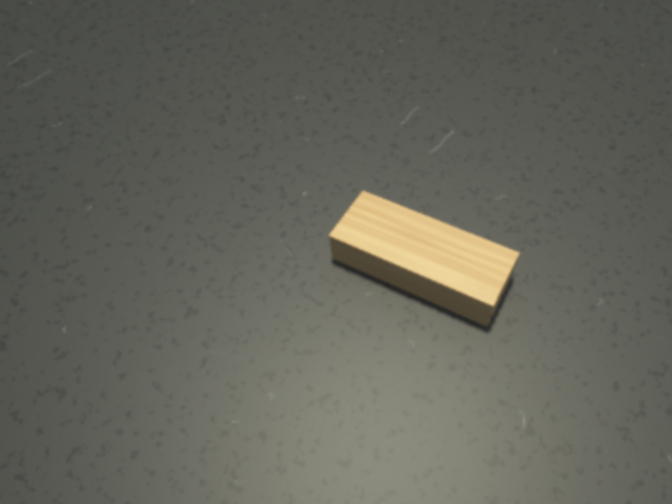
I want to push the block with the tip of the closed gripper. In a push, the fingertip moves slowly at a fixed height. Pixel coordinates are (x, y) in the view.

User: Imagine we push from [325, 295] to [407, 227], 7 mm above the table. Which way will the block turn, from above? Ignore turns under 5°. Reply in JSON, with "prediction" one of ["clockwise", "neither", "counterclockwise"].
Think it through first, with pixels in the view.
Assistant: In the view, it goes mostly right.
The center of mass is at [422, 255].
The push's line passes above the center of mass.
Pushing right, above the center of mass, turns it clockwise.
Answer: {"prediction": "clockwise"}
